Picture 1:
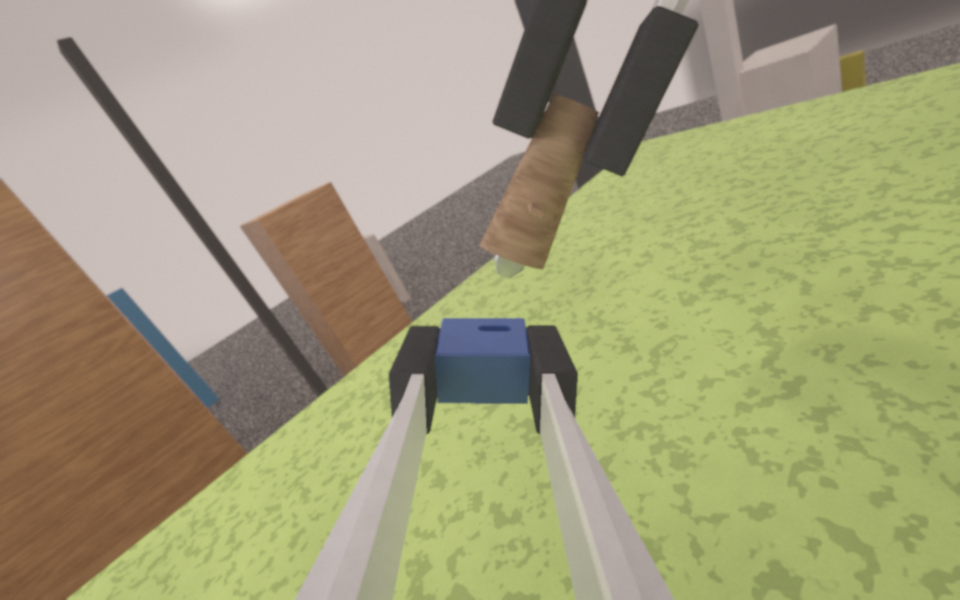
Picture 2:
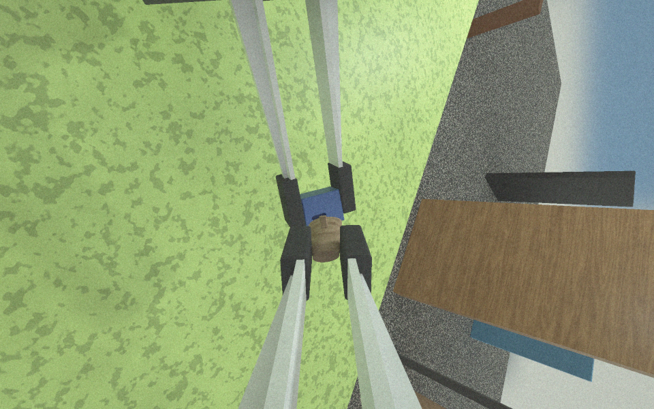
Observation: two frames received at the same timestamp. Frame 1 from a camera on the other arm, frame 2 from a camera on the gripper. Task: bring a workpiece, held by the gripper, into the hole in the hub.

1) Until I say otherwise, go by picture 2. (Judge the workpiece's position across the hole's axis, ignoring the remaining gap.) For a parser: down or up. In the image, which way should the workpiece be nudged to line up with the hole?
down

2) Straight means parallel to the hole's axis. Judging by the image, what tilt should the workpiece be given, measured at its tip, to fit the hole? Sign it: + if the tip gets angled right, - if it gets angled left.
-20°

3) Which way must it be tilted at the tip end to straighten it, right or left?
left

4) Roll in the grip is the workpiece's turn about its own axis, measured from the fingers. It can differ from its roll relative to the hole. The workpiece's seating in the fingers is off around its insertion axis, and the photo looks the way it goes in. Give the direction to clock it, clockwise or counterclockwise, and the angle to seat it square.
clockwise, 7°

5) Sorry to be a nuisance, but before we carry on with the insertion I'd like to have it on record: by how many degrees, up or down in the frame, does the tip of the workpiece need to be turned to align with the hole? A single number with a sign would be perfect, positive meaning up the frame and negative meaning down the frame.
-6°

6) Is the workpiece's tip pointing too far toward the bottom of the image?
No

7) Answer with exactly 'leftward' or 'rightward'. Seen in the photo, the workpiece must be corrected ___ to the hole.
rightward

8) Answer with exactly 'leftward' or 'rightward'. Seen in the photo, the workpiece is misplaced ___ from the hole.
leftward
